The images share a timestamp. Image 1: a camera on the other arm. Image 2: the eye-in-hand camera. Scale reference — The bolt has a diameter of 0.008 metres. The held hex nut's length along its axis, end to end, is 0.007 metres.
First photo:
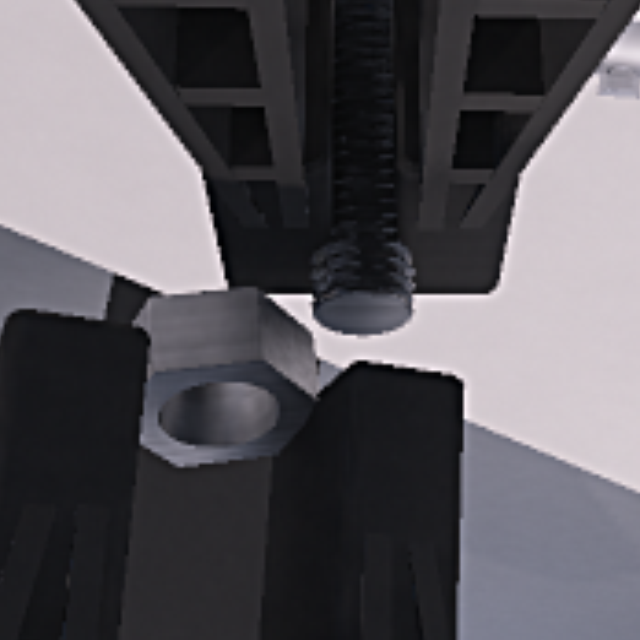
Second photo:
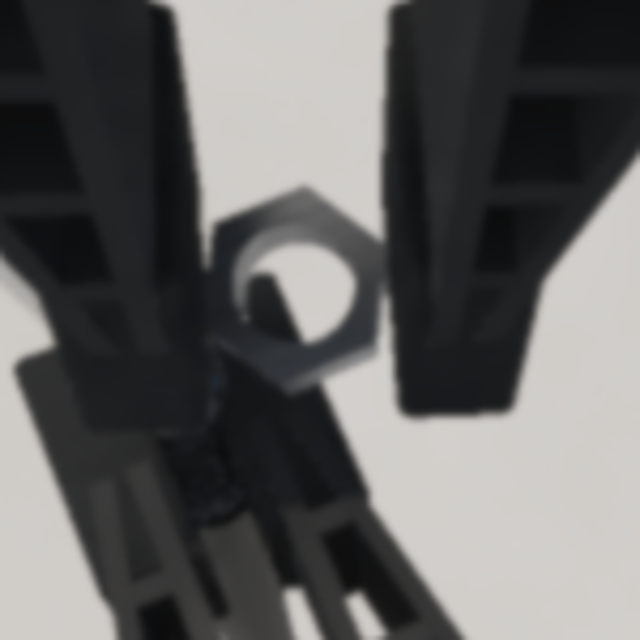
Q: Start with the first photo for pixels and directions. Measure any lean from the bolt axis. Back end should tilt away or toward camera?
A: away
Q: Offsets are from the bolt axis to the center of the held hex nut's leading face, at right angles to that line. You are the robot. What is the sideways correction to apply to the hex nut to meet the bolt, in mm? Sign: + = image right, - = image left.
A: +11.1 mm
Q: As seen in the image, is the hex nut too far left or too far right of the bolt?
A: Too far left
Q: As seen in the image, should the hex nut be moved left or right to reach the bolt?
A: Right
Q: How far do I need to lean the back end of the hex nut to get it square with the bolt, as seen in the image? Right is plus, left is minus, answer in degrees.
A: -6°
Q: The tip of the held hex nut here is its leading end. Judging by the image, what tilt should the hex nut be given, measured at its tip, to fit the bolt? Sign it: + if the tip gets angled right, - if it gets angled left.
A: 6°
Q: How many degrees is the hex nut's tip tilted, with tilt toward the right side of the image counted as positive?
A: -6°
